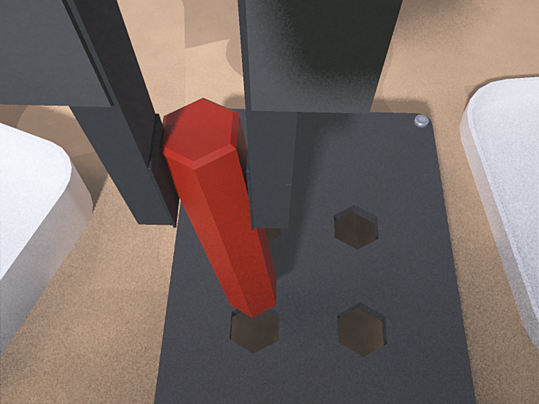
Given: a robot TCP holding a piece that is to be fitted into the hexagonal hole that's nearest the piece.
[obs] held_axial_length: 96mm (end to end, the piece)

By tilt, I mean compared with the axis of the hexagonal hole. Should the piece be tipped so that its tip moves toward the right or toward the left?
Its tip should move toward the left.

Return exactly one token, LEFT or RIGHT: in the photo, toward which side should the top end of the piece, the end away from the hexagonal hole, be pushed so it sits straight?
RIGHT

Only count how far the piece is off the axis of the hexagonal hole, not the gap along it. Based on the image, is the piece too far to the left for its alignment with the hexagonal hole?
No

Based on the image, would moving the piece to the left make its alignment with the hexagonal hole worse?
No

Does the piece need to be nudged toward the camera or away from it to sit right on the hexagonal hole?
Toward it

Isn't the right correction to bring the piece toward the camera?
Yes
